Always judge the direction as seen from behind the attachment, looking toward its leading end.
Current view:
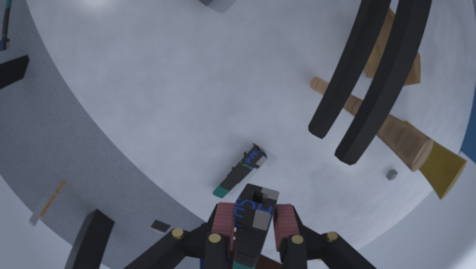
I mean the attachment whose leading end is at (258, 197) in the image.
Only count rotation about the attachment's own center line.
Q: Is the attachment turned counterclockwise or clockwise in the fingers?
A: counterclockwise

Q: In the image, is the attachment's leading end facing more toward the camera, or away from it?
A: toward
